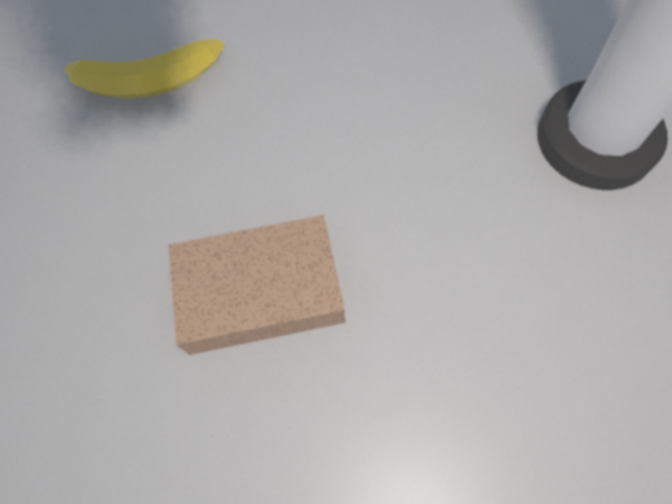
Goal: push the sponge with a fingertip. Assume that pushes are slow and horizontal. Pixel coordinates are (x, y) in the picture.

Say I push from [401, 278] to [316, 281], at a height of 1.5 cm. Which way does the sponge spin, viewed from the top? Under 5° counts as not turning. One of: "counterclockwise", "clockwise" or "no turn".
no turn
